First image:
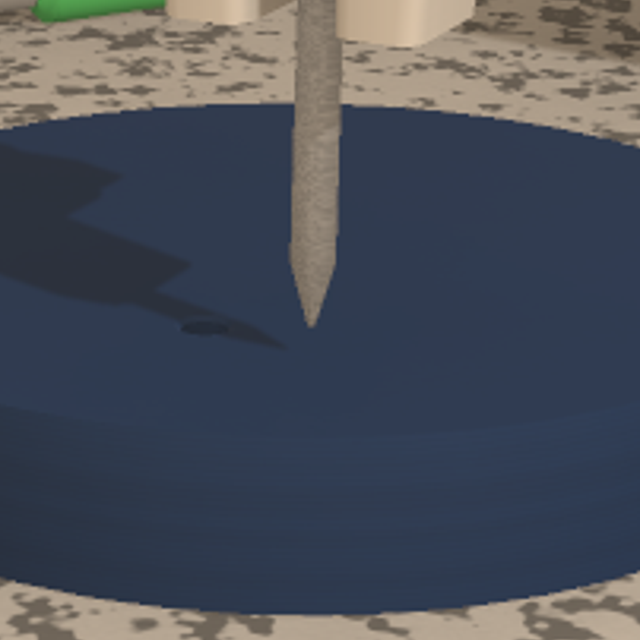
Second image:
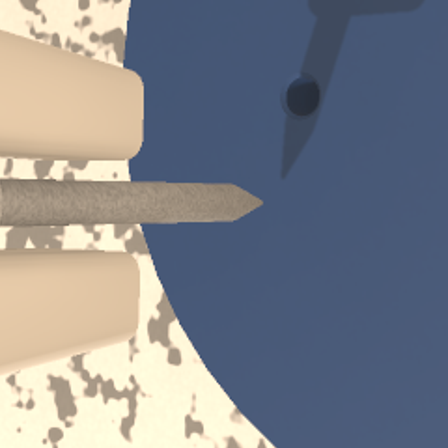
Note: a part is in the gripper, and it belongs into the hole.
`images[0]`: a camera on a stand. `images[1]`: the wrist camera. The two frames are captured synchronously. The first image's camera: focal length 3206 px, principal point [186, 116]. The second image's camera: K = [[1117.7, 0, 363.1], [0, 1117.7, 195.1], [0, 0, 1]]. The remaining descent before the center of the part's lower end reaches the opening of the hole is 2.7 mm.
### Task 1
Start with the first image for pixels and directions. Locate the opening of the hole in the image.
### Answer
[204, 325]
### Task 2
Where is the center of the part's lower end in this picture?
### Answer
[311, 325]
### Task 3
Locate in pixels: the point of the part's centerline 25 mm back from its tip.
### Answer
[319, 23]
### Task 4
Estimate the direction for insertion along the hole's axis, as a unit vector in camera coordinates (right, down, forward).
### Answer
[0.00, 0.96, 0.28]
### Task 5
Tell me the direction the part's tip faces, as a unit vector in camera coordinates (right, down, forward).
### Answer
[-0.02, 0.96, 0.28]
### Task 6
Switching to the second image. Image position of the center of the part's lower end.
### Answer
[260, 202]
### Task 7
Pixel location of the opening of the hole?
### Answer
[300, 96]
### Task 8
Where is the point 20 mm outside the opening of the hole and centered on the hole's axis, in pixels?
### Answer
[179, 73]
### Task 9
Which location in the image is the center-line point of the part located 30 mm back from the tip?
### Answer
[48, 202]
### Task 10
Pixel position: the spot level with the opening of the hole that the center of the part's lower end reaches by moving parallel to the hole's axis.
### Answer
[274, 203]
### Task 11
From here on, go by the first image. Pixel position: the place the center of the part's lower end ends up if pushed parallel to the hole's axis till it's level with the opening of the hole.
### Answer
[310, 357]
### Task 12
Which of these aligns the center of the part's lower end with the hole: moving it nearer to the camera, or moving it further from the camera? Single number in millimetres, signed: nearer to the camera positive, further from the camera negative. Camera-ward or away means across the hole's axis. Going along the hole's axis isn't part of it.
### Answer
-7.4
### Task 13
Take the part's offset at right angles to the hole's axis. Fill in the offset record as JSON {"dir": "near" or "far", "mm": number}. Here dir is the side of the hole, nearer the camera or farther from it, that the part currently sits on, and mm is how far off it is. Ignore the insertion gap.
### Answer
{"dir": "near", "mm": 7.4}
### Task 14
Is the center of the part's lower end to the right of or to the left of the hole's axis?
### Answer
Right
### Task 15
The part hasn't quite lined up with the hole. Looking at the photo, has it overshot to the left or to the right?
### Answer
It has overshot to the right.
